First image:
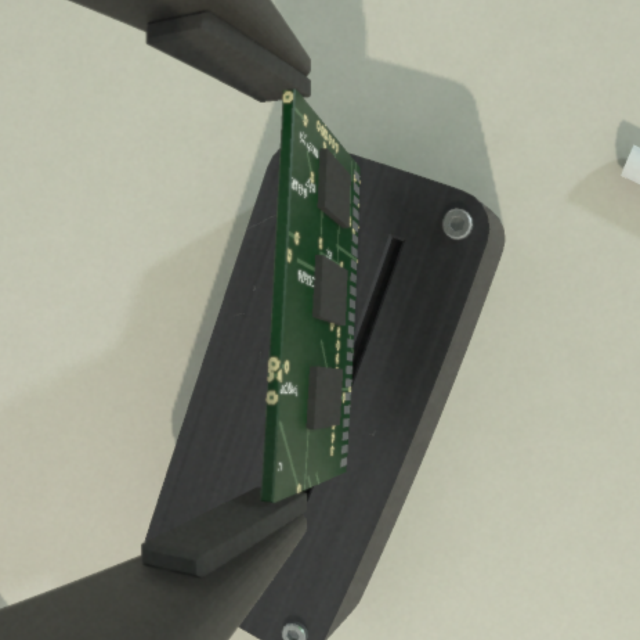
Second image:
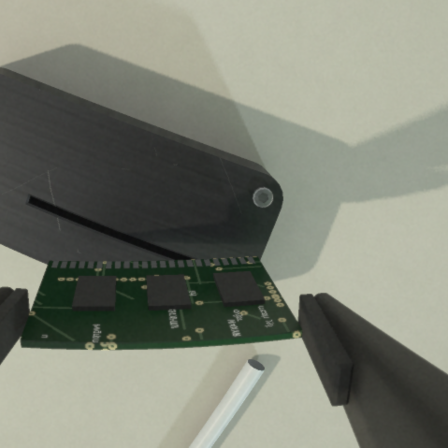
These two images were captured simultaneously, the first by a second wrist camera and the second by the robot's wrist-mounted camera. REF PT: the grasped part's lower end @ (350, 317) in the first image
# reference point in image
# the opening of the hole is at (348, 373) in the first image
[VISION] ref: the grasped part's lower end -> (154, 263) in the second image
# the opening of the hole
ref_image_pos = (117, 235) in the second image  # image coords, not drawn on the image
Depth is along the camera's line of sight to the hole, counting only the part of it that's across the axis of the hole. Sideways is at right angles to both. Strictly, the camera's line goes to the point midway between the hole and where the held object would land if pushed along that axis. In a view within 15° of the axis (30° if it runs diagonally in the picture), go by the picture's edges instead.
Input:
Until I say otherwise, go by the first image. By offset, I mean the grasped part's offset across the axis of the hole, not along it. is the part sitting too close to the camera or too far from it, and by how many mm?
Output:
too close to the camera, 5 mm

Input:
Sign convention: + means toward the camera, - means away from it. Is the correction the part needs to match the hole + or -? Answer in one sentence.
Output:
The correction is -.

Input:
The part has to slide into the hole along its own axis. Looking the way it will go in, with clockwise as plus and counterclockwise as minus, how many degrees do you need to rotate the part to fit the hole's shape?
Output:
+20°

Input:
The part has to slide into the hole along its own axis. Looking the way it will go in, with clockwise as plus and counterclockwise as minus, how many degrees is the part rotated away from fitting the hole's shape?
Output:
-20°

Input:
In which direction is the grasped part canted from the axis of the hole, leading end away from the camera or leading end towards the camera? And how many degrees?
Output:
Away, 7 degrees

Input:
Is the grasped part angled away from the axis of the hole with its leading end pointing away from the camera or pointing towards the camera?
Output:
Away

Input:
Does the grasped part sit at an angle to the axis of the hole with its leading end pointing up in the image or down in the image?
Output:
Down

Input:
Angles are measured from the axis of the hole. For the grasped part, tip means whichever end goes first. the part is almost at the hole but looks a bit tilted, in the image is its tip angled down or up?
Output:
its tip is angled down.
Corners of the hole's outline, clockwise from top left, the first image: (391, 237), (401, 241), (306, 498), (296, 493)
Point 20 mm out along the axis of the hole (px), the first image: (303, 385)
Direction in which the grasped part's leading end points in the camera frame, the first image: [0.37, 0.11, 0.92]
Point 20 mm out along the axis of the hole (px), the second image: (103, 261)
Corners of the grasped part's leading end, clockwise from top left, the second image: (51, 260), (255, 255), (255, 262), (51, 266)
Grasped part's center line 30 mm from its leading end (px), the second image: (162, 333)
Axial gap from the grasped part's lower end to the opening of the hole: 1.0 cm
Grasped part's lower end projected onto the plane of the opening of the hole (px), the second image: (157, 250)
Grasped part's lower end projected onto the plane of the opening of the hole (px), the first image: (369, 315)
